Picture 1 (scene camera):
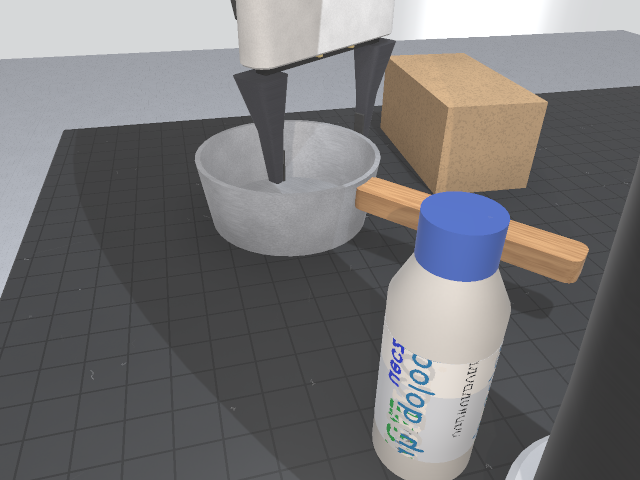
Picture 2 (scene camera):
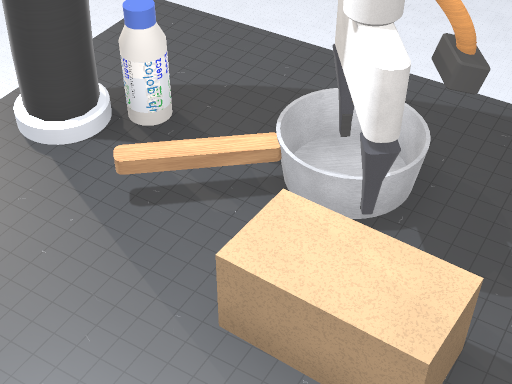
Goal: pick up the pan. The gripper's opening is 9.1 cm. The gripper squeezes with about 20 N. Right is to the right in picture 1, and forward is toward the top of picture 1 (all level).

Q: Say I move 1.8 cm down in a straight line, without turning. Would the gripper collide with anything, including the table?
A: No.
